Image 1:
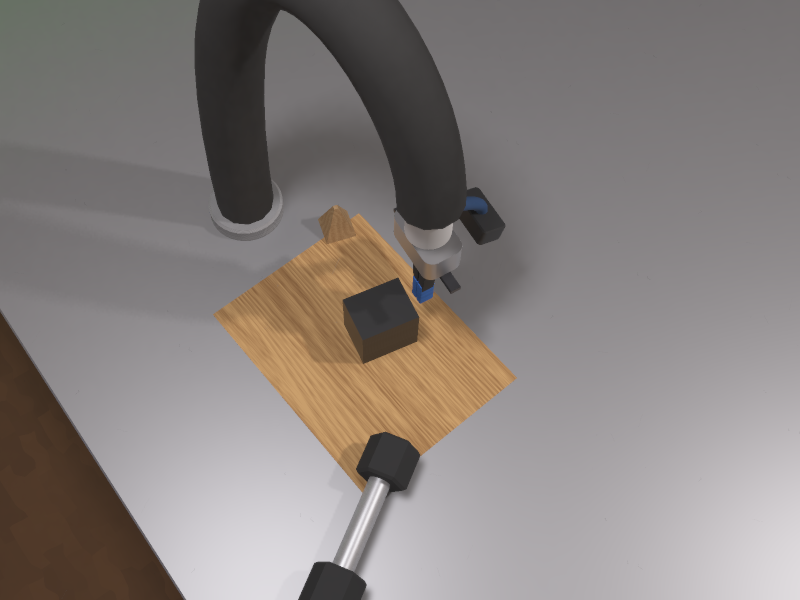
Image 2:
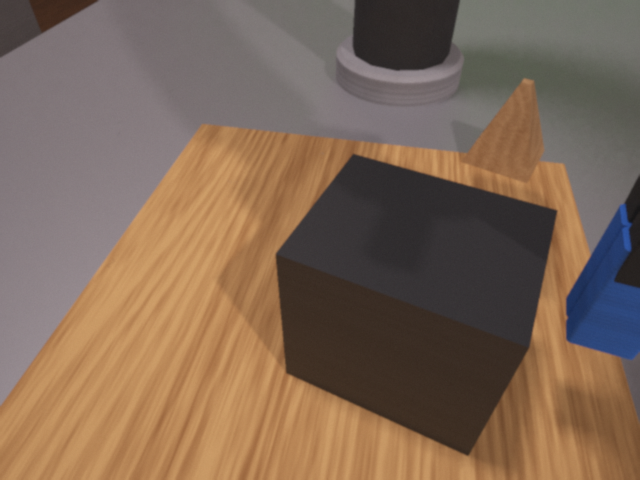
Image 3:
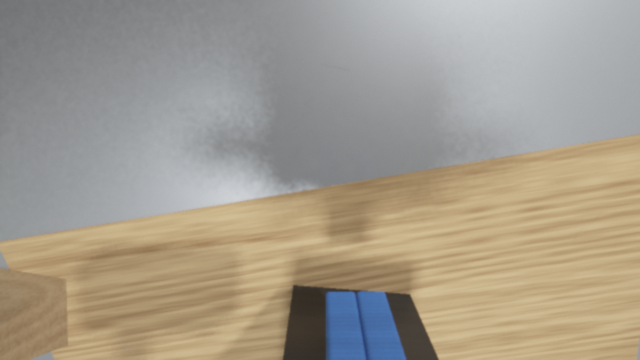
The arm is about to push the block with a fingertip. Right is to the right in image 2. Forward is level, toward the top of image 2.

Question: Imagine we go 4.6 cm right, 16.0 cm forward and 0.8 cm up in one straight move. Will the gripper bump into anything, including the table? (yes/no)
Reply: no
